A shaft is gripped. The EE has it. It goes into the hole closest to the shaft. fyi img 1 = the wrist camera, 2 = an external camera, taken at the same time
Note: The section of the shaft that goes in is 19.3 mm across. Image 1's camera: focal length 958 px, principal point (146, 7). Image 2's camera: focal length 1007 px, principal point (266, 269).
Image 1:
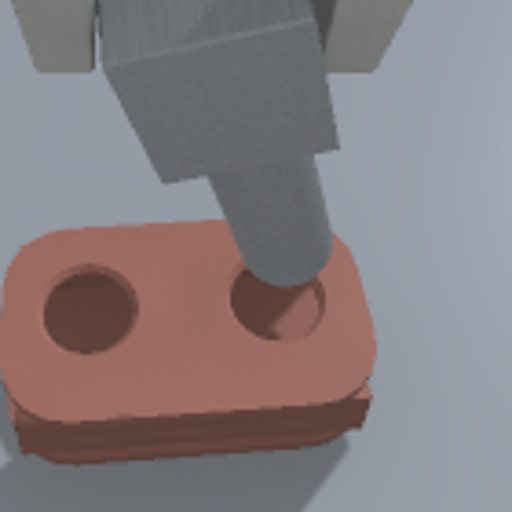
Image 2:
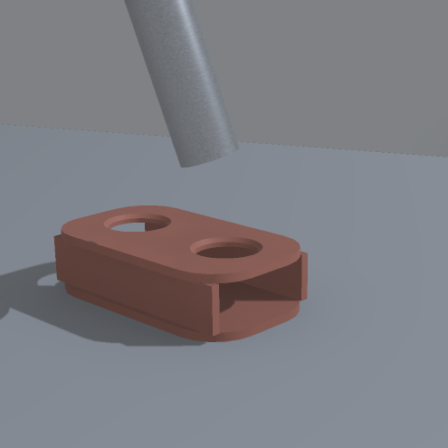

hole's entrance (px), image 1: (275, 296)
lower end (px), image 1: (285, 241)
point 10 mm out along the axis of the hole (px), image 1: (279, 272)
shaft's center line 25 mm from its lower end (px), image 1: (268, 189)
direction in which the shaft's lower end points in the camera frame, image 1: [0.24, 0.58, 0.78]
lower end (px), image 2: (210, 157)
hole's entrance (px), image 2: (226, 247)
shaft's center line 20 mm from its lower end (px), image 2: (189, 95)
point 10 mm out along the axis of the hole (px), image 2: (226, 217)
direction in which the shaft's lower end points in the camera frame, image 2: [0.30, 0.92, 0.26]
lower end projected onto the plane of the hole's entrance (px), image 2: (211, 250)
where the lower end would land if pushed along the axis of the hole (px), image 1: (272, 317)
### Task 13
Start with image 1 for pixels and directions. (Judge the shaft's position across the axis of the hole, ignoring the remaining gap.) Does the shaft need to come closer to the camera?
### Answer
No.
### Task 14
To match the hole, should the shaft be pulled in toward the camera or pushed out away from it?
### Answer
Pushed out
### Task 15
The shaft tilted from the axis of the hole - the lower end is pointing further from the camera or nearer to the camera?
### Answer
further
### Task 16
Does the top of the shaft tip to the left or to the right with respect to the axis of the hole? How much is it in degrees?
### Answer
11 degrees left
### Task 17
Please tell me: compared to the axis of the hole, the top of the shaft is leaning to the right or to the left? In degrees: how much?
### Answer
11 degrees left
